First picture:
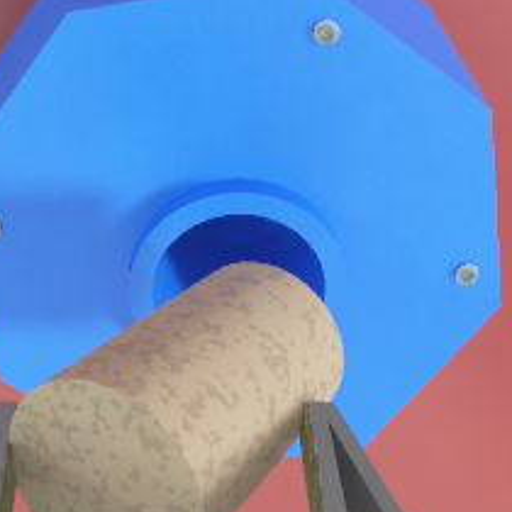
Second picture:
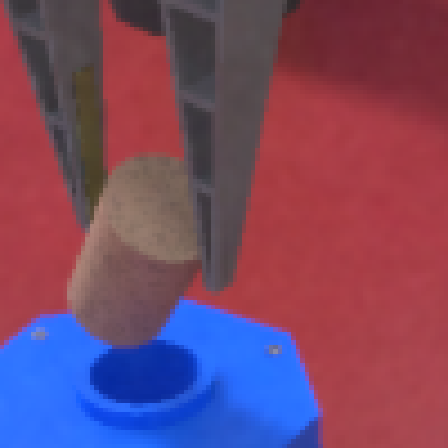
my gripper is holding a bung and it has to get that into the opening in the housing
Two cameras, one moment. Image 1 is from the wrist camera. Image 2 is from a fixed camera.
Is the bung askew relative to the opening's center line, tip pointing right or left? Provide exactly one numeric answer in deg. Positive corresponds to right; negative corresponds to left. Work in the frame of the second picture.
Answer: -18

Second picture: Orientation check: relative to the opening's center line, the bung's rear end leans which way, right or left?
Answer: Right

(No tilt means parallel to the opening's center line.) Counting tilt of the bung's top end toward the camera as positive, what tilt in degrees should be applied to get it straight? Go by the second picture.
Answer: -27°

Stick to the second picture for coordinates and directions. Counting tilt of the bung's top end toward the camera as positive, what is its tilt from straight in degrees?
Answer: 27°
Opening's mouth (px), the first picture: [238, 291]
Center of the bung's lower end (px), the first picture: [264, 343]
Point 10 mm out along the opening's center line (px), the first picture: [241, 324]
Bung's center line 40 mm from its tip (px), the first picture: [108, 479]
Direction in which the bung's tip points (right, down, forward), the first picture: [0.52, -0.43, 0.74]
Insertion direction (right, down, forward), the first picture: [0.00, -0.55, 0.83]
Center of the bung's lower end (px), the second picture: [118, 302]
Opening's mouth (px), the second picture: [144, 371]
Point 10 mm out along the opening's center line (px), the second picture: [140, 337]
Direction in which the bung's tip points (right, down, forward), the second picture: [-0.29, 0.37, 0.88]
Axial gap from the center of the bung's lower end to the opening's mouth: 21 mm
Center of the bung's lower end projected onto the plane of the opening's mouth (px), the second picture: [126, 374]
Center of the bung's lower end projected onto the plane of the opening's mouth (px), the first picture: [256, 271]
